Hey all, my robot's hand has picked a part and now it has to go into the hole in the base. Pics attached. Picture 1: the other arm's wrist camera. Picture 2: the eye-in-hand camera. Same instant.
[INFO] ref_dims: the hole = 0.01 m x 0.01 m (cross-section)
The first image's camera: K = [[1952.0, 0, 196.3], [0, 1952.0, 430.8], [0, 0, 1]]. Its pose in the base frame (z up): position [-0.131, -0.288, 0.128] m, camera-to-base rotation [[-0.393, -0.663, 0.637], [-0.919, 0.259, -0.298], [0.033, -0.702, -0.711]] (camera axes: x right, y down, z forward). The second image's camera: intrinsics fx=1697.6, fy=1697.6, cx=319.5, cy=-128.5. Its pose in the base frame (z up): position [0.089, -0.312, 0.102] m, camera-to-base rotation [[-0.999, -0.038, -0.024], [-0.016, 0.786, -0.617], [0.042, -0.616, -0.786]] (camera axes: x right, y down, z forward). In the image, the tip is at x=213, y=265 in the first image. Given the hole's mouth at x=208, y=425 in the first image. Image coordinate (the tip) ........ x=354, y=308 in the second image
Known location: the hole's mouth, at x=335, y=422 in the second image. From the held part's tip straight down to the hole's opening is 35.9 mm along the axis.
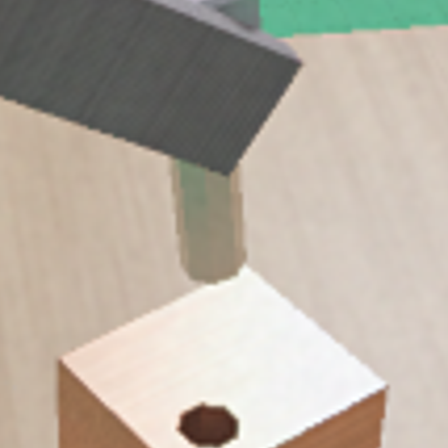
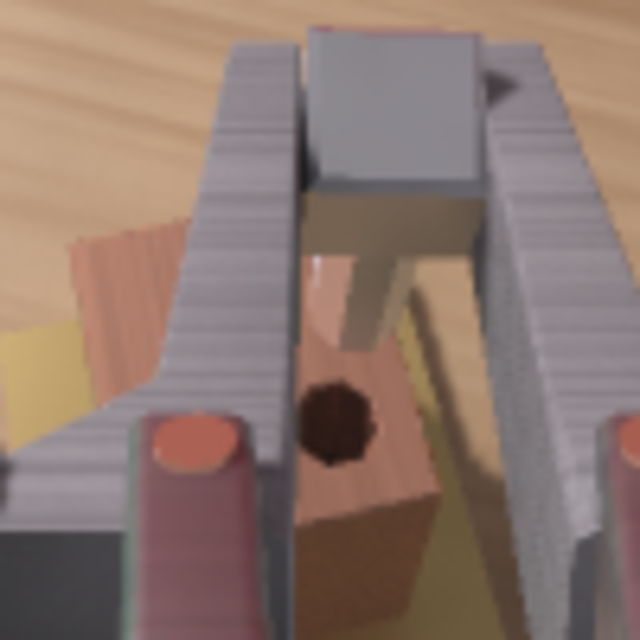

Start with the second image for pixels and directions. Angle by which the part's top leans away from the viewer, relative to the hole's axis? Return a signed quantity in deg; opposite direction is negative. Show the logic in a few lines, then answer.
If it were straight, the part would be seen about 24° from end-on
It's seen about 17° from end-on
Its top leans 24 - 17 = 7° toward the viewer, so its tip points away from the viewer
=> -7
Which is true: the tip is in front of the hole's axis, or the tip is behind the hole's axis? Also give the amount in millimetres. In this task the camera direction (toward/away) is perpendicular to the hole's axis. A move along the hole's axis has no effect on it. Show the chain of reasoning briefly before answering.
The second image: tip at x=354, y=308, hole at x=335, y=422
The first image: tip at x=213, y=265, hole at x=208, y=425
Let g be the gap along the axis, d the offset away from the second image's camera, and s the offset to the right in the second image
s ≈ 0.4 mm
In the second image it looks 11.8 mm out along the axis: 0.35 g + 0.94 d = 11.8
In the first image it looks 24.9 mm out along the axis: 0.71 g + 0.22 d - 0.67 s = 24.9
Solving: g = 35.7 mm, d = -0.7 mm
=> In front, 0.7 mm
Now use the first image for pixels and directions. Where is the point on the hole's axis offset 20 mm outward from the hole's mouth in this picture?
x=213, y=338
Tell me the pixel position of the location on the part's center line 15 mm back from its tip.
x=207, y=193
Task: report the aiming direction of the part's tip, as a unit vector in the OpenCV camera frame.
[0.07, 0.66, 0.74]
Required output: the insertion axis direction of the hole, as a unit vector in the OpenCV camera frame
[-0.03, 0.70, 0.71]
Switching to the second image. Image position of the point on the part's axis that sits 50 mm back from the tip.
x=393, y=126
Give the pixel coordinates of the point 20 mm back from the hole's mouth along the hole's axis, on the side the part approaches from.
x=344, y=359
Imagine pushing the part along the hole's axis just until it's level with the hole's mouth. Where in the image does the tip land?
x=337, y=428
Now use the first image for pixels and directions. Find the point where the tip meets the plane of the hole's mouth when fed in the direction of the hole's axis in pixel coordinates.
x=205, y=427
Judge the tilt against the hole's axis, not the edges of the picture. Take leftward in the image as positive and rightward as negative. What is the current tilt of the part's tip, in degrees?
-6°
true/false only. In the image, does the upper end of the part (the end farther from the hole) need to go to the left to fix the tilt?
false
